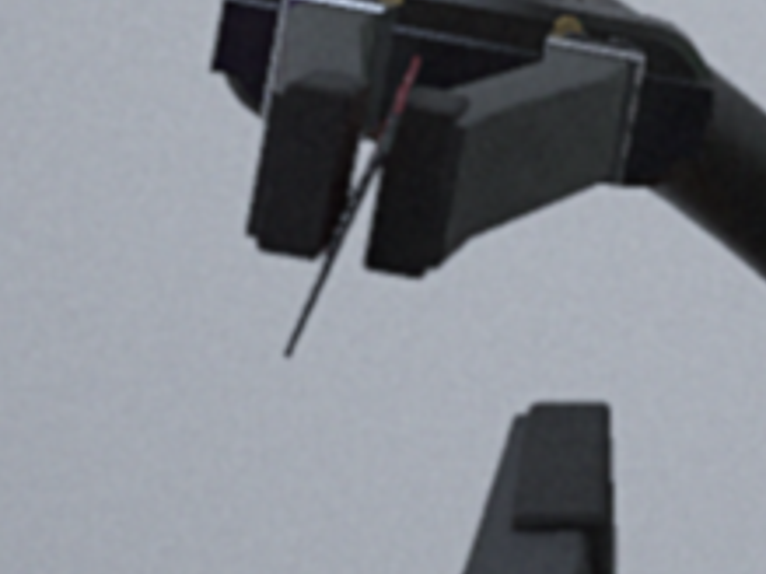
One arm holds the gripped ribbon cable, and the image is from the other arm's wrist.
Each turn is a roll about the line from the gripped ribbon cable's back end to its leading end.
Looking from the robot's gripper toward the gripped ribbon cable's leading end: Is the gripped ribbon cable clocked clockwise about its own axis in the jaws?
No
